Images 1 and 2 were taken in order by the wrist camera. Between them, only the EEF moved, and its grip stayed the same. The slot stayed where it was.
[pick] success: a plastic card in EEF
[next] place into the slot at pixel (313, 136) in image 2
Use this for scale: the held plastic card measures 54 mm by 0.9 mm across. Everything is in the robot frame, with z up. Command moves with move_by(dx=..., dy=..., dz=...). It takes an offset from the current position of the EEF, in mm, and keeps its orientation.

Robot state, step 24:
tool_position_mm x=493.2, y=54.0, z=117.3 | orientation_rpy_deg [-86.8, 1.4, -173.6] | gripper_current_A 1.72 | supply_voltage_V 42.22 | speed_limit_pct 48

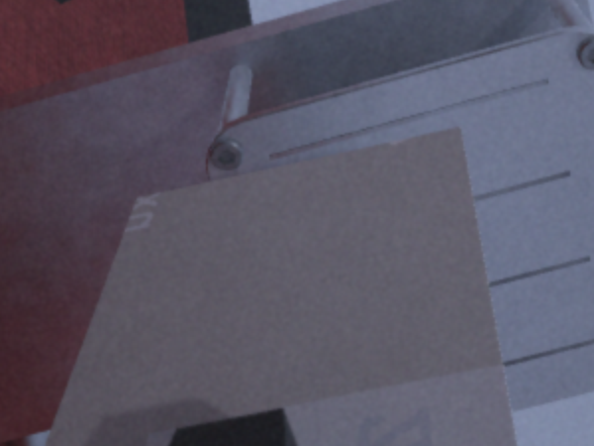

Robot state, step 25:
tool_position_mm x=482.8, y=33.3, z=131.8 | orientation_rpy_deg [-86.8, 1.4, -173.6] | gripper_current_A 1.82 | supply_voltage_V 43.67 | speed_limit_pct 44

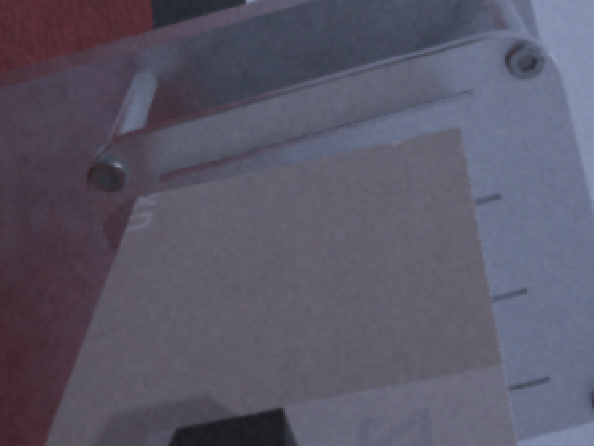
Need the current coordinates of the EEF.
x=482.8, y=33.3, z=131.8
